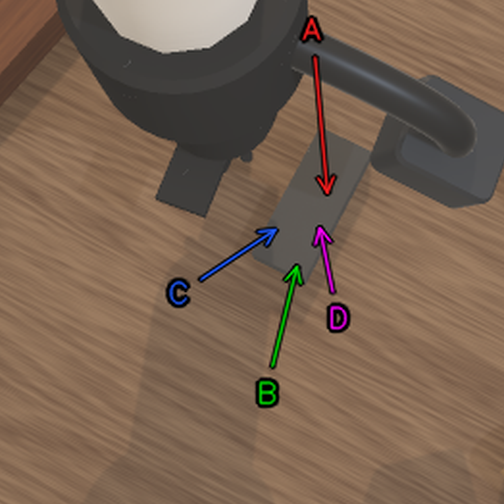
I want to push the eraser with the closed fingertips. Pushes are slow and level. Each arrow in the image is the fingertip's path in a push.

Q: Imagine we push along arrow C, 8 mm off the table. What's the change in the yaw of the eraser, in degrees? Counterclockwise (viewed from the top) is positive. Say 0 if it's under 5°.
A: 16
